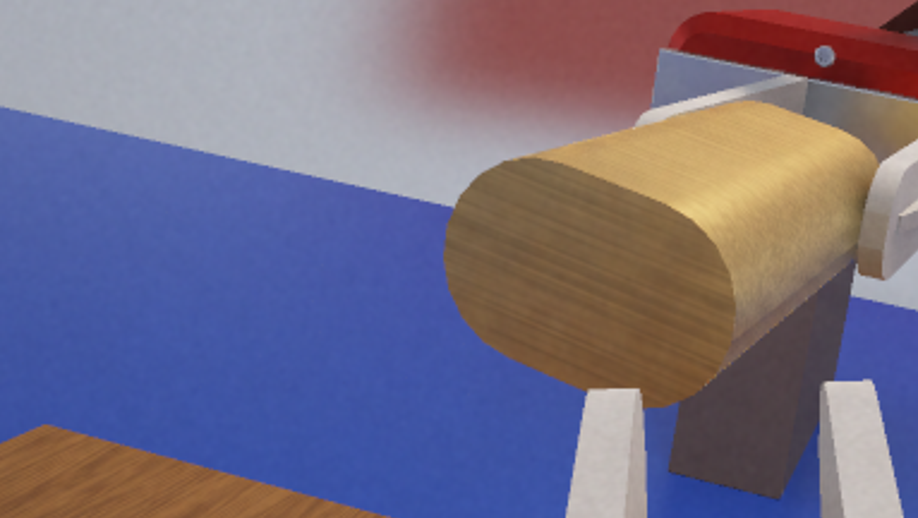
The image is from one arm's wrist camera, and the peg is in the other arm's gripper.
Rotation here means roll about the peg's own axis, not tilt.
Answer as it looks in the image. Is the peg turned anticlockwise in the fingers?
No
